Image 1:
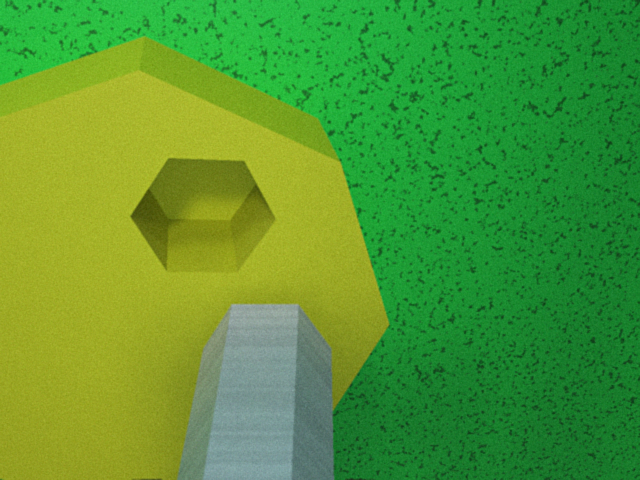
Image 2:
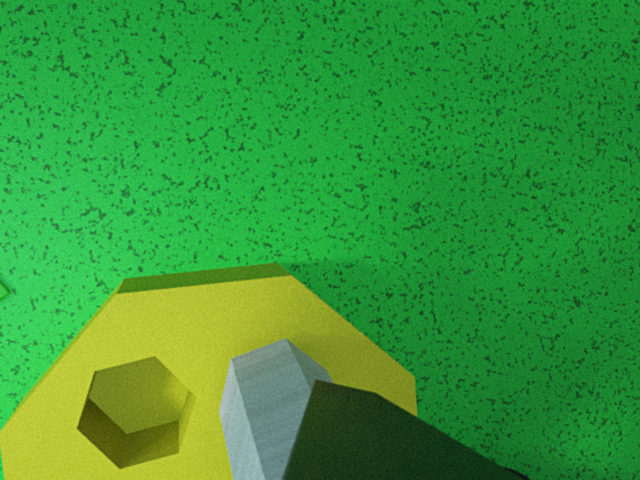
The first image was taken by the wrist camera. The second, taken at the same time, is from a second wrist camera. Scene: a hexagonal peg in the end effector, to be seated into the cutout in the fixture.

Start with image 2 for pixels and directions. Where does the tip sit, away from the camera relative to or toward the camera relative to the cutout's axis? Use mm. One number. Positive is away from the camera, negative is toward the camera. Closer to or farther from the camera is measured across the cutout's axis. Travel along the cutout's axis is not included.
-1.2
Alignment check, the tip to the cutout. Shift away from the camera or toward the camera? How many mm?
1.2 mm away
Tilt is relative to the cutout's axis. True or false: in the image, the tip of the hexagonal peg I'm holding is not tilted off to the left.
False
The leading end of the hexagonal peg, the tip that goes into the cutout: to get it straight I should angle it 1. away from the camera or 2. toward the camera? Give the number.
1
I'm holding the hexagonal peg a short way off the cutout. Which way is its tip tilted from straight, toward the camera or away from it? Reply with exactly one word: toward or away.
toward
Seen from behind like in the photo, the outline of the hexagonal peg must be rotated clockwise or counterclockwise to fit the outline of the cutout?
clockwise
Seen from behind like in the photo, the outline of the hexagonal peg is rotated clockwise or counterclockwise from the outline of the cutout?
counterclockwise
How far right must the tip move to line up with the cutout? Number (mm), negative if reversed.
-30.5
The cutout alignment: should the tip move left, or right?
left
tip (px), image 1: [267, 348]
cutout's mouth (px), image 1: [204, 217]
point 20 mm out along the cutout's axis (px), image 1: [208, 272]
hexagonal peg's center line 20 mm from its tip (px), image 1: [260, 422]
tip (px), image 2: [273, 390]
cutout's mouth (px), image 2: [137, 412]
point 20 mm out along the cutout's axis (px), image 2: [131, 445]
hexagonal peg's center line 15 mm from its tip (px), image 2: [285, 423]
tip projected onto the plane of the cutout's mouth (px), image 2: [271, 386]
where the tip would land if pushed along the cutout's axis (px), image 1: [265, 339]
